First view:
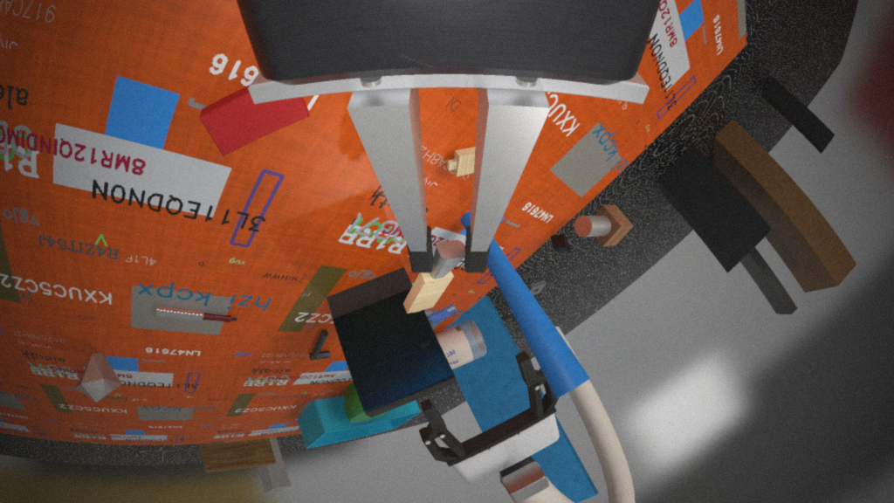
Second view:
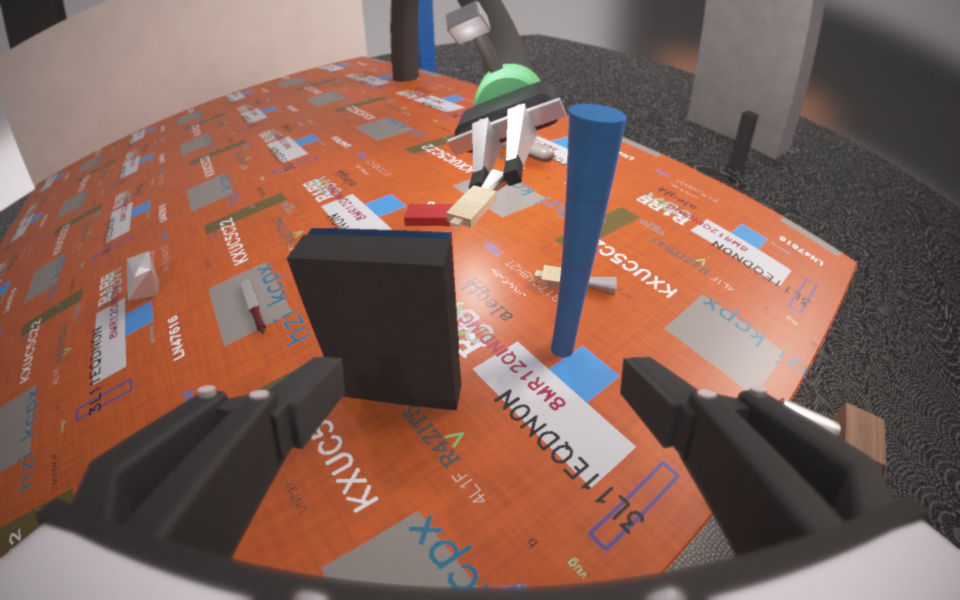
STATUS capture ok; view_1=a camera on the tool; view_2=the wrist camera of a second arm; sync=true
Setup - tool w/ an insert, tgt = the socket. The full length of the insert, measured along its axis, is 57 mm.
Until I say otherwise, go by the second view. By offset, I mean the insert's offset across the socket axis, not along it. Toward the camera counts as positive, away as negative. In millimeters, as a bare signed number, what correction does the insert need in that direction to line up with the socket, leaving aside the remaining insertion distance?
3
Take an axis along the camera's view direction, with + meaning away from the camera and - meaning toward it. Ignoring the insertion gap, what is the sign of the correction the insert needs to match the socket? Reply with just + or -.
-
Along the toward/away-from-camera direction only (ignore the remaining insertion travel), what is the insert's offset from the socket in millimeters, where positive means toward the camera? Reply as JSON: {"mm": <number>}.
{"mm": -3}
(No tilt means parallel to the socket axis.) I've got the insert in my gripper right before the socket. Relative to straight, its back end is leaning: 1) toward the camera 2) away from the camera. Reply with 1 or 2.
1
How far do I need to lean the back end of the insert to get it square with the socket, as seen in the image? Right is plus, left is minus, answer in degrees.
-19°
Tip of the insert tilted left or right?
Left
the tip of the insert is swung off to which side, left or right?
left
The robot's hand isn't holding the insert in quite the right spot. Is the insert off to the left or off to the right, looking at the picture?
It's off to the right.
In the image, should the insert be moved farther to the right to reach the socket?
No
